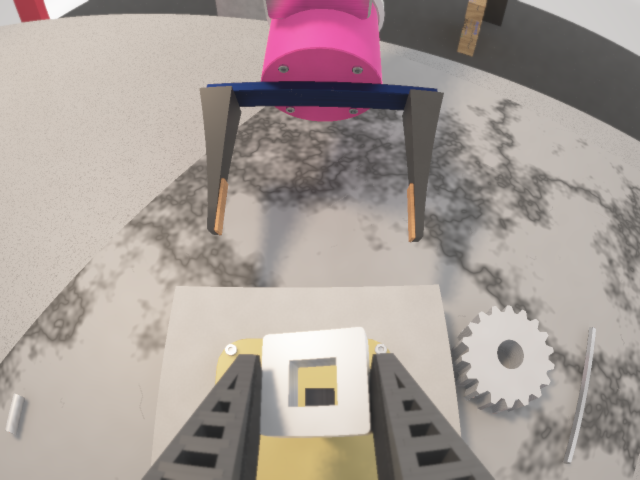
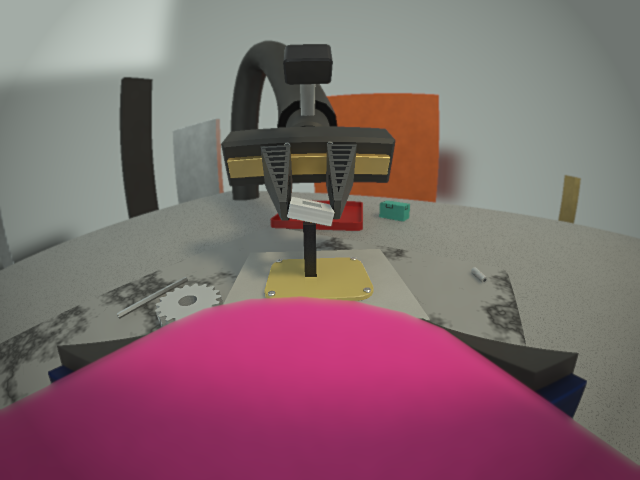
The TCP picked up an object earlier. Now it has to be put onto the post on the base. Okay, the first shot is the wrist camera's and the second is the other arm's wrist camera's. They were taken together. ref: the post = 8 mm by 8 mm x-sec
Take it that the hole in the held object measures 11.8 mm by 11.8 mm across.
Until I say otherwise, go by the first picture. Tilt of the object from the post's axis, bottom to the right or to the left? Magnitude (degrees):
13.4° right
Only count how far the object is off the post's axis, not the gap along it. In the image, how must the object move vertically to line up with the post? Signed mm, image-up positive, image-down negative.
-3.0 mm
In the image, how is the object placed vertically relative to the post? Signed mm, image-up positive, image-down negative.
+3.0 mm
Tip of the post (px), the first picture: [319, 402]
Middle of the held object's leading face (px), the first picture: [320, 388]
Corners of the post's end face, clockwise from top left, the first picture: [304, 388], [334, 387], [335, 416], [304, 416]
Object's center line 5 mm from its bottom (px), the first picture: [315, 384]
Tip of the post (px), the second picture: [309, 223]
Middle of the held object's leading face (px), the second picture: [309, 217]
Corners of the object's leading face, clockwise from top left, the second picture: [289, 208], [327, 216], [331, 226], [287, 217]
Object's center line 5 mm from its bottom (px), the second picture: [310, 209]
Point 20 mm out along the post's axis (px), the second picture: [308, 191]
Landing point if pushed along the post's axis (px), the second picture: [309, 224]
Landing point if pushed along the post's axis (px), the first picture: [320, 391]
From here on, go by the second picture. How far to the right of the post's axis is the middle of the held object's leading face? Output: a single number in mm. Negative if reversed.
-0.1
